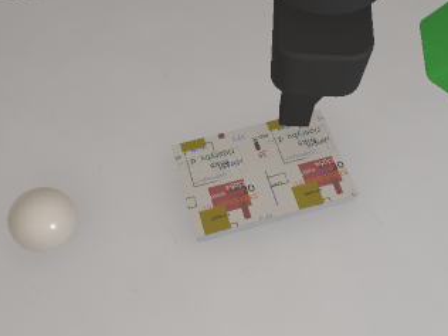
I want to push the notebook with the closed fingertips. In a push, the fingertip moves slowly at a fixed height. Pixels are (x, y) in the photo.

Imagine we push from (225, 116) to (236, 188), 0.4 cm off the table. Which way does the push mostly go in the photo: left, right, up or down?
down

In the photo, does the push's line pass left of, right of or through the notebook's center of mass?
Left of it

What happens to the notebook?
It slides, and turns counterclockwise by about 30° (seen from above).
